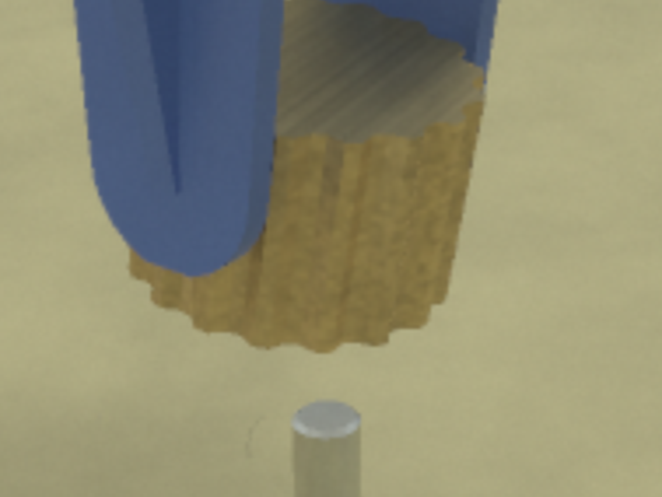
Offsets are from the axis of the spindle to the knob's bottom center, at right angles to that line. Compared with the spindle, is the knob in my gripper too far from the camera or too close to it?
It's too far from the camera.

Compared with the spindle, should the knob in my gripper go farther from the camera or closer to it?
It should go closer to the camera.

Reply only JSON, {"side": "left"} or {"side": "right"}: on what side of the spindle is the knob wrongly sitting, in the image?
{"side": "left"}

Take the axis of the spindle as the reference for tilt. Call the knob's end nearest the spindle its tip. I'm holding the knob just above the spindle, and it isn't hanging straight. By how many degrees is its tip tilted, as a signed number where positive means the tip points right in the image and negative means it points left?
-8°

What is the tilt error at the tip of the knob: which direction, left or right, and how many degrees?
Left, 8°

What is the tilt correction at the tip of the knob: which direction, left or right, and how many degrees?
Right, 8°

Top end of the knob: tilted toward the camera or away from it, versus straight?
Toward
